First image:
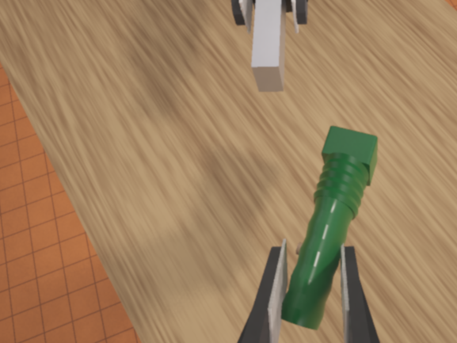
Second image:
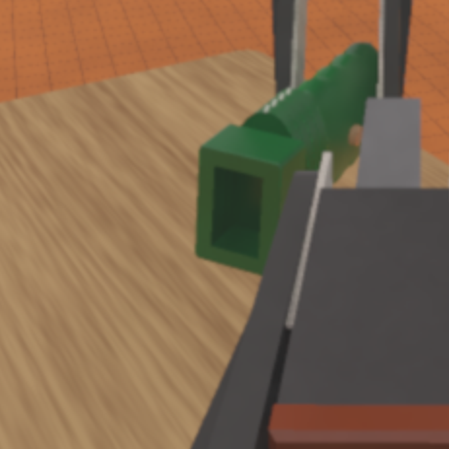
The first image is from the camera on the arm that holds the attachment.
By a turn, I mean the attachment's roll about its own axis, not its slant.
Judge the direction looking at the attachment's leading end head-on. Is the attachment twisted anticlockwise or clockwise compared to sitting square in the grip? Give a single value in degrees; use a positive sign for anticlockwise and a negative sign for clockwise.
-6
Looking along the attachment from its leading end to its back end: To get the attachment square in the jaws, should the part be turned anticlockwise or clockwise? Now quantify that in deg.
Anticlockwise, 6 degrees
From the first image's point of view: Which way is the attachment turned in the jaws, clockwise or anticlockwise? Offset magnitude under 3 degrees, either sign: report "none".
Anticlockwise
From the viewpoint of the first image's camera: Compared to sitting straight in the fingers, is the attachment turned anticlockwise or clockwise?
Anticlockwise
